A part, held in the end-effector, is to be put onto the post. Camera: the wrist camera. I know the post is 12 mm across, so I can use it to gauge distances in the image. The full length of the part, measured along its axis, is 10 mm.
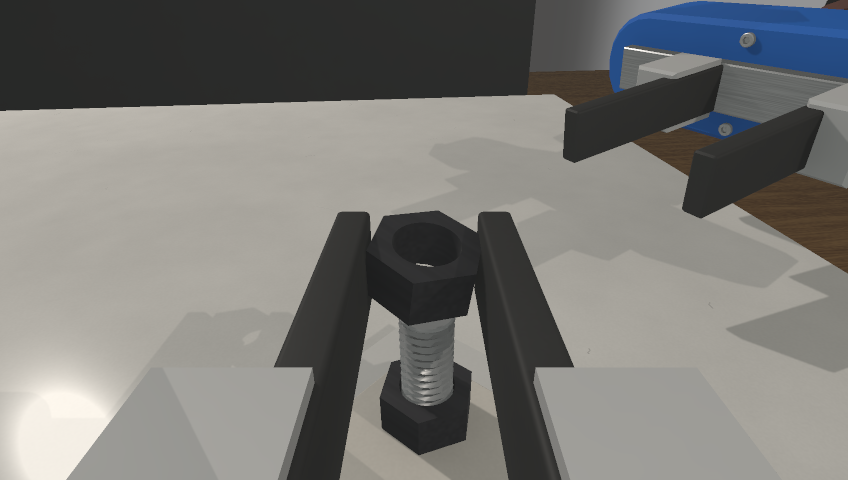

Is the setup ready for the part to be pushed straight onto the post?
Not yet. Swing the part's upper end 6° left and 9° away from the camera, pivoting on its lower end. Shift the part 1 mm right and 3 mm away from the camera. Then push it straight on.
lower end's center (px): (421, 285)
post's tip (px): (426, 312)
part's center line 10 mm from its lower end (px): (427, 244)
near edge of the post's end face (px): (427, 330)
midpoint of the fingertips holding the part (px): (423, 252)
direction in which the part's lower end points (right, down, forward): [-0.10, 0.79, 0.60]
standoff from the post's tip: 9 mm
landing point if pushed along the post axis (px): (421, 321)
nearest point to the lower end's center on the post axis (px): (426, 276)
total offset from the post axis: 3 mm
